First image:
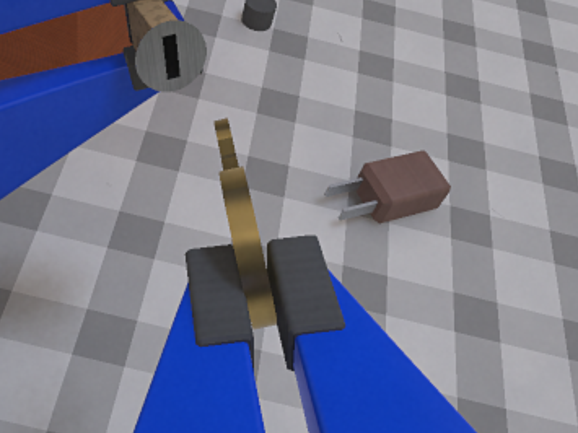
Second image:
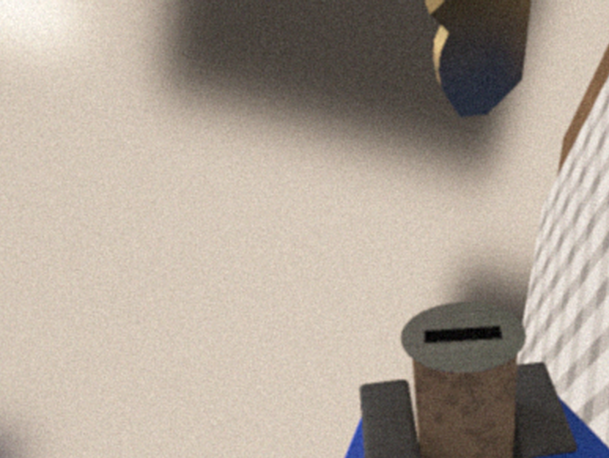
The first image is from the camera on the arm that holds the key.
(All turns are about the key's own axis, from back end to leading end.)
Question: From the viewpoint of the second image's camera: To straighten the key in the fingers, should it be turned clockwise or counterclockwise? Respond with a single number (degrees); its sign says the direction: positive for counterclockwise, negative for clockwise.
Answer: -8
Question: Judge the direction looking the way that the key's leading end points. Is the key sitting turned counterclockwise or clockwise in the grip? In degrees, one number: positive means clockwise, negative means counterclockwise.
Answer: -8
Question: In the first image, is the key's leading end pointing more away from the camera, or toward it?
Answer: away
